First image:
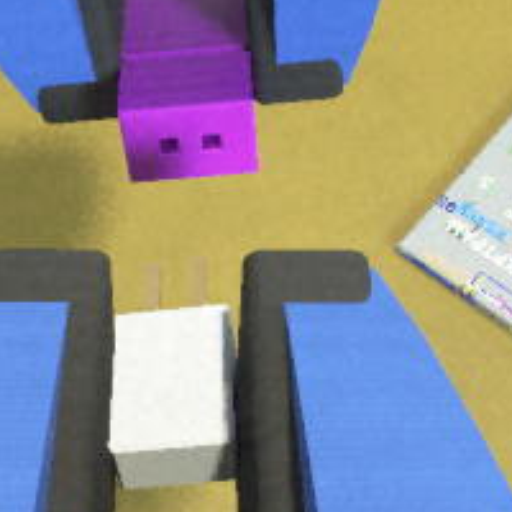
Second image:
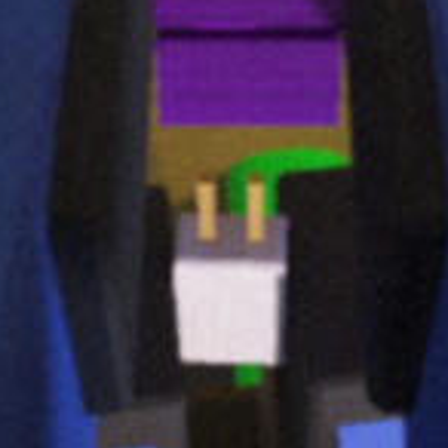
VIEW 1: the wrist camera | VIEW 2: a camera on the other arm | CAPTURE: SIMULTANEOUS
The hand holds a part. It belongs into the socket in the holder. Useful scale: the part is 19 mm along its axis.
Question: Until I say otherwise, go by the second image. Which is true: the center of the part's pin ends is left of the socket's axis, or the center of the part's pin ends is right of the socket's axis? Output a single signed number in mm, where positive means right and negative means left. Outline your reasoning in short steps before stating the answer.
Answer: Leading end at [230, 178], socket at [249, 84]
Gap along the axis ≈ 11.8 mm
Pushed straight in, it lands at [229, 57]
Its miss has a component of 19.8 px left
Scale that way ≈ 15.41 px/mm
Offset = 19.8 / 15.41 = 1.3 mm
So: -1.3

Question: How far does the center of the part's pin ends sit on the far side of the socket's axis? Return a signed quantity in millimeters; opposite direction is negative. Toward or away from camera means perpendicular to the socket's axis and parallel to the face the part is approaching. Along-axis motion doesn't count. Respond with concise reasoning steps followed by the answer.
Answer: The second image: leading end at [230, 178], socket at [249, 84]
The first image: leading end at [176, 265], socket at [189, 145]
Let g be the gap along the axis, d the offset away from the second image's camera, and s the offset to the right in the second image
s ≈ -1.3 mm
In the second image it looks 6.4 mm out along the axis: 0.69 g - 0.73 d - 0.01 s = 6.4
In the first image it looks 9.1 mm out along the axis: 0.6 g + 0.79 d - 0.07 s = 9.1
Solving: g = 11.8 mm, d = 2.4 mm
So: 2.4
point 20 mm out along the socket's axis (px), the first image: [191, 320]
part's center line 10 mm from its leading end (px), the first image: [176, 364]
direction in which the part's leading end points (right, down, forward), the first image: [0.00, -0.67, 0.74]
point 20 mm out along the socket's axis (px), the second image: [249, 280]
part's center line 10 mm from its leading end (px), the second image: [231, 267]
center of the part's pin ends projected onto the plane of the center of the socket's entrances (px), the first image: [177, 169]

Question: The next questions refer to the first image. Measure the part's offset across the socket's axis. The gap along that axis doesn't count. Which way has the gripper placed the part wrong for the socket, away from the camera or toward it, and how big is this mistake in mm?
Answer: Away from the camera, 2.5 mm.

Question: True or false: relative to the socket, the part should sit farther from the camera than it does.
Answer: False
